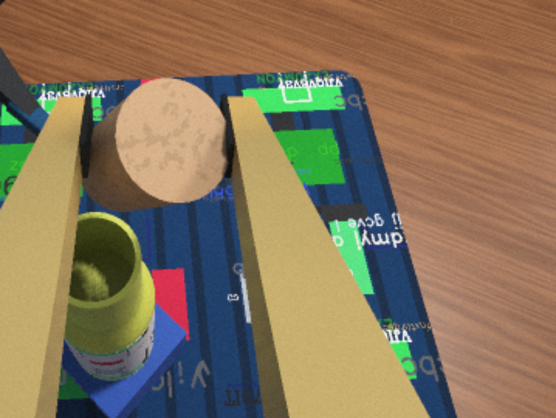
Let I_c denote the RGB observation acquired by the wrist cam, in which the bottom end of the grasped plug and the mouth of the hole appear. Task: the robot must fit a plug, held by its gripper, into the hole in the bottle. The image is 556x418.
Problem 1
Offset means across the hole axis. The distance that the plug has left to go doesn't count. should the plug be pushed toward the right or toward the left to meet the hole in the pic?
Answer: toward the left
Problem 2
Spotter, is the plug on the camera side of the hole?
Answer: No
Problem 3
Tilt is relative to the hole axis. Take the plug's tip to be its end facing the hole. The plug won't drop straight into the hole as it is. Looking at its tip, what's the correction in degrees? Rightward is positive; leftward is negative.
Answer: +20.0°
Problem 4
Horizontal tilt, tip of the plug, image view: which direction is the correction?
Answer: Right
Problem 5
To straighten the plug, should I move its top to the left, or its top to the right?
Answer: Top to the left
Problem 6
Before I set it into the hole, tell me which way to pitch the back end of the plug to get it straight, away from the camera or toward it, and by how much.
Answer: Away from the camera by 18.1°
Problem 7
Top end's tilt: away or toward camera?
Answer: toward
